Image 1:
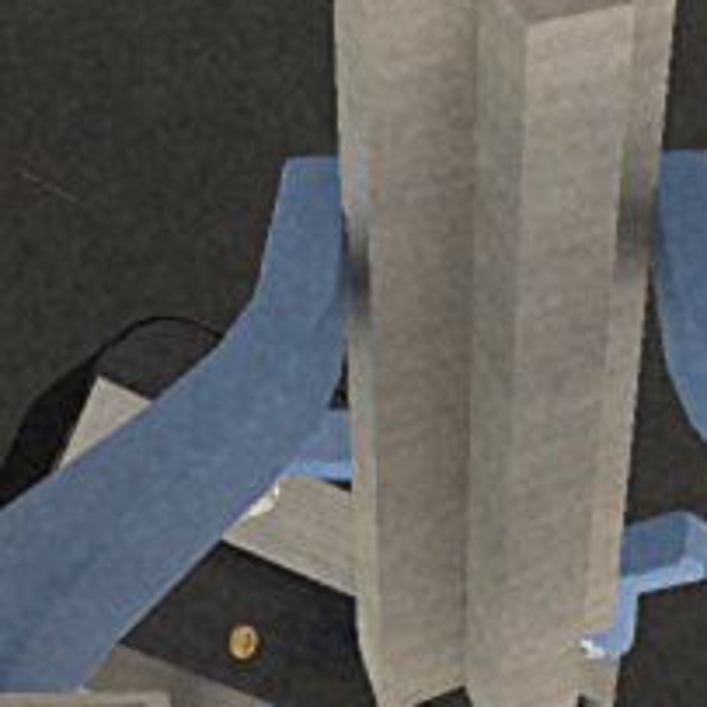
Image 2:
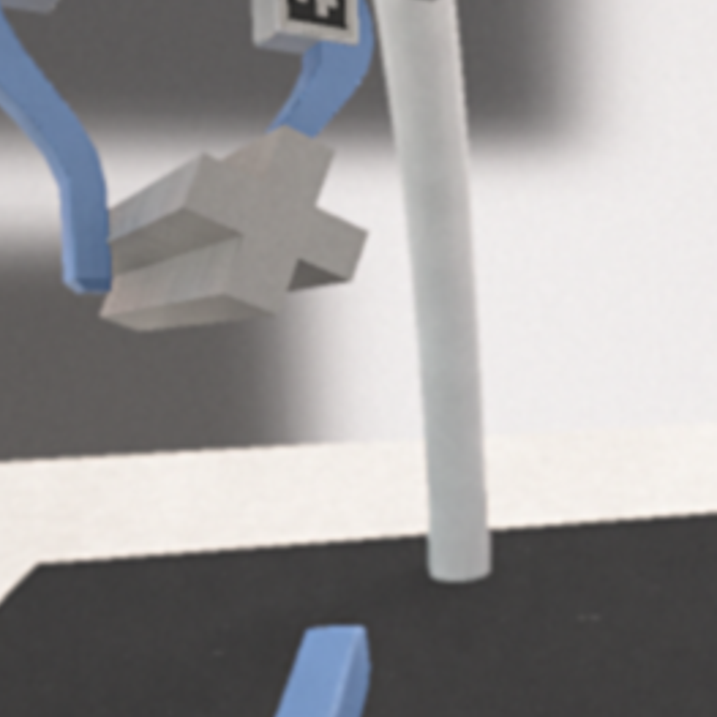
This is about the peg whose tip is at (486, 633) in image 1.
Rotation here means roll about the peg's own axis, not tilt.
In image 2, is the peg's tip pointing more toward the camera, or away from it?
Toward
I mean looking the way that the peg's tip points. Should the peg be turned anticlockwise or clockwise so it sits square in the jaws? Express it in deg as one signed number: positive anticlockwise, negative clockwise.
-22
